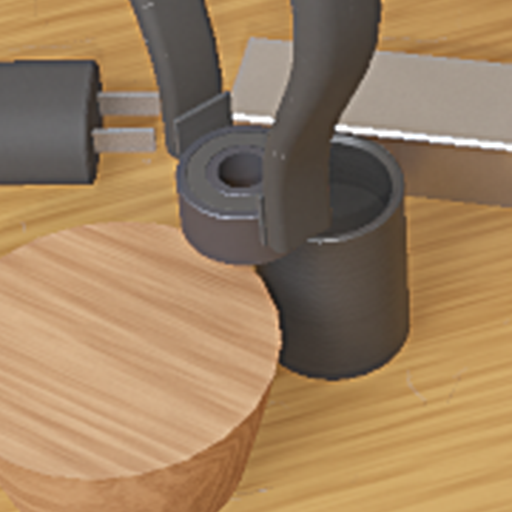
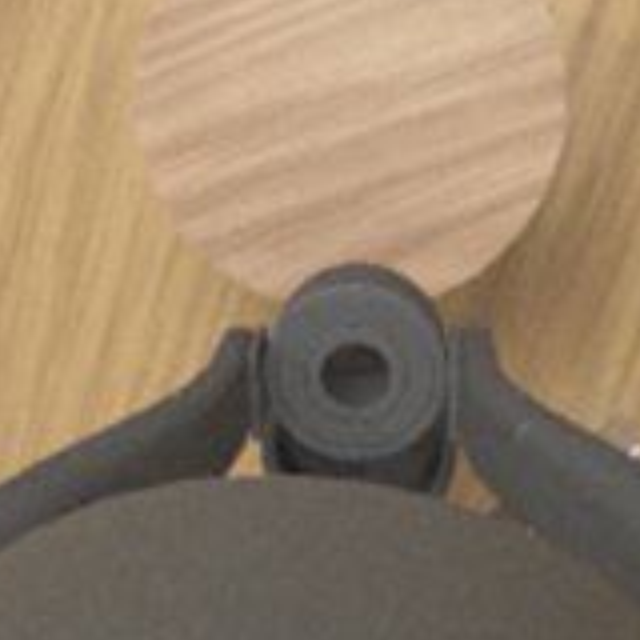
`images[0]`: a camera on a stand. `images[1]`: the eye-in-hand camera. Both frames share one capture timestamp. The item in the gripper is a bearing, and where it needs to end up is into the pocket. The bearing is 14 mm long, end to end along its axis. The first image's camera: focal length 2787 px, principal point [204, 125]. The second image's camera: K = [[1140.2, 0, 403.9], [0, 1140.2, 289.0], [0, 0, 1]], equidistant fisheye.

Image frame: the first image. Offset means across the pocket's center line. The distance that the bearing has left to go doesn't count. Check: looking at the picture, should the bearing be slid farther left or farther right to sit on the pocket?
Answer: Farther right
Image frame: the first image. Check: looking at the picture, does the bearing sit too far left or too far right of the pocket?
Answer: Too far left
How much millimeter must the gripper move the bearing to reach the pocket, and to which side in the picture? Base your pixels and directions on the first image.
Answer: 17.3 mm to the right
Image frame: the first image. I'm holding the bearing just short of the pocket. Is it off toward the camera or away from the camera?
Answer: It's off toward the camera.
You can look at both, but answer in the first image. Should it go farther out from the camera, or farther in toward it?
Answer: Farther out from the camera, 10.9 mm.
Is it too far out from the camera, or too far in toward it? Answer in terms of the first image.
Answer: Too far in toward the camera, 10.9 mm.
